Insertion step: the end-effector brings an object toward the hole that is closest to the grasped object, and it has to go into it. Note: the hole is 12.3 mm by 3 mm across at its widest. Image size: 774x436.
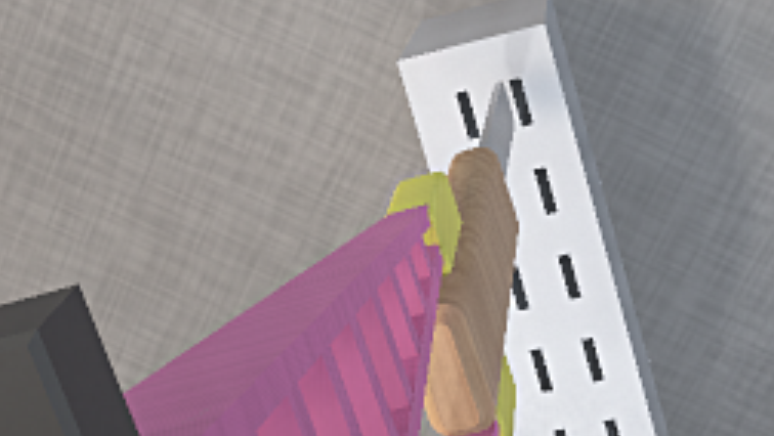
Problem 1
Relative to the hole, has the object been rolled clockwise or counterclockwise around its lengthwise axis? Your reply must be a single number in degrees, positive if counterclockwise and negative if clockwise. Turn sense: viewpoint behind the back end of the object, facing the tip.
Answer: 1.7

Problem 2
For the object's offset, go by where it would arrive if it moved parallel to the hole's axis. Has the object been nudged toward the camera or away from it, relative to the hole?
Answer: Toward it

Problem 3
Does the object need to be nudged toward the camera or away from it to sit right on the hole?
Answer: Away from it

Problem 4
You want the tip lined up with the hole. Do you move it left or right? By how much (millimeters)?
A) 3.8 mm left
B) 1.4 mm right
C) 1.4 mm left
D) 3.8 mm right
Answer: D

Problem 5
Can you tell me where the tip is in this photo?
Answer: (506, 97)

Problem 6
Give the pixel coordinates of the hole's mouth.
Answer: (521, 102)

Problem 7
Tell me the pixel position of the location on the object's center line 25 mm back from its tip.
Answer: (499, 127)

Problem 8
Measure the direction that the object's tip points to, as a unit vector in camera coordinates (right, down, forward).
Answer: [0.10, -0.24, 0.97]

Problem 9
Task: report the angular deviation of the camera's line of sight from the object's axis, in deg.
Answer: 16.0

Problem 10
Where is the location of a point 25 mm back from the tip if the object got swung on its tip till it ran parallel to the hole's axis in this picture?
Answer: (499, 127)

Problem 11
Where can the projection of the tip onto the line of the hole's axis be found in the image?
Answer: (520, 105)

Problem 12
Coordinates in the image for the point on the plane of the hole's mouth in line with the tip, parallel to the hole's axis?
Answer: (506, 94)
